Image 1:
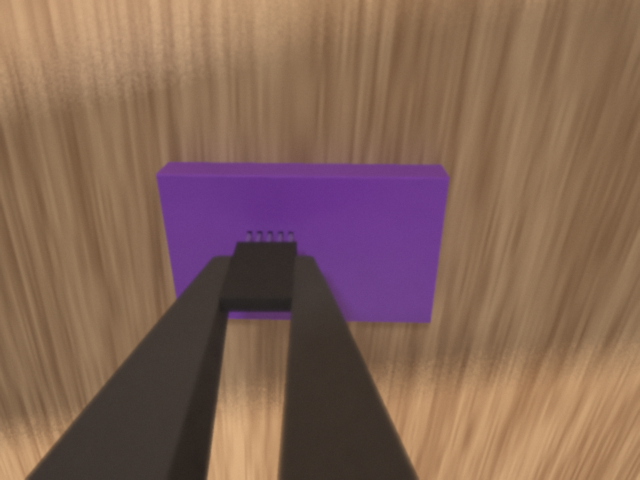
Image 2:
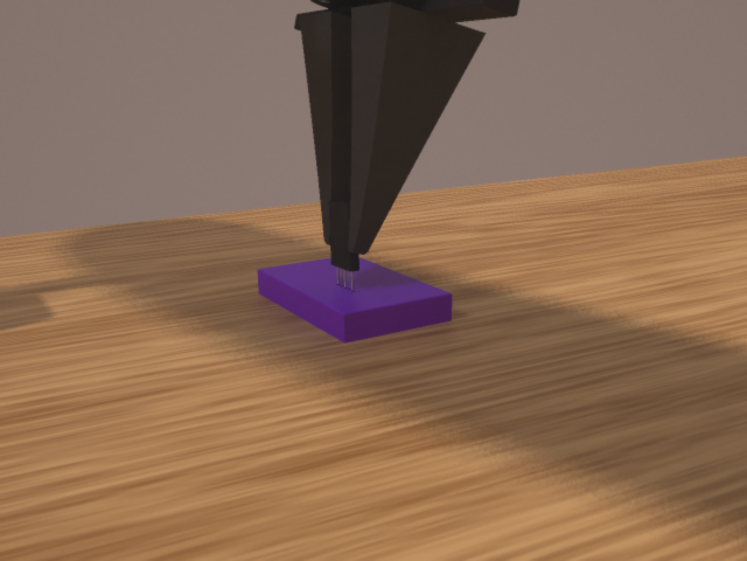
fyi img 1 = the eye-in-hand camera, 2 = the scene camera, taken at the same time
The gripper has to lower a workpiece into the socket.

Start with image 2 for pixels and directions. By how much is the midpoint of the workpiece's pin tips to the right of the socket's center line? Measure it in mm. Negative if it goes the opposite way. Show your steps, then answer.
Leading end at (345, 286), socket at (345, 287)
Gap along the axis ≈ 0.3 mm
Pushed straight in, it lands at (345, 287)
Its miss has a component of 0.1 px to the right
Scale that way ≈ 2.92 px/mm
Offset = 0.1 / 2.92 = 0.0 mm
Answer: 0.0
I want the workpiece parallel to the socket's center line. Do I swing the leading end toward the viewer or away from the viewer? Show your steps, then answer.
If it were straight, the workpiece would be seen about 74° from end-on
It's seen about 76° from end-on
Its tail end leans 76 - 74 = 2° away from the viewer, so its leading end points toward the viewer
Answer: Away
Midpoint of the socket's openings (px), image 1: (270, 233)
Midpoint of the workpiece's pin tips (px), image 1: (270, 234)
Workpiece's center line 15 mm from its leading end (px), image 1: (263, 266)
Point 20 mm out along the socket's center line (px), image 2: (344, 230)
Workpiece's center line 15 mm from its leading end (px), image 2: (344, 243)
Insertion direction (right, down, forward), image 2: [0.02, 0.96, 0.26]
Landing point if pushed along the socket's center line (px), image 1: (270, 234)
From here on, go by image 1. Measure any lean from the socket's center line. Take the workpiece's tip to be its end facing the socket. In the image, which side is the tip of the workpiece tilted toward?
Left
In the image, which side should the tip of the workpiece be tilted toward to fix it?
Right
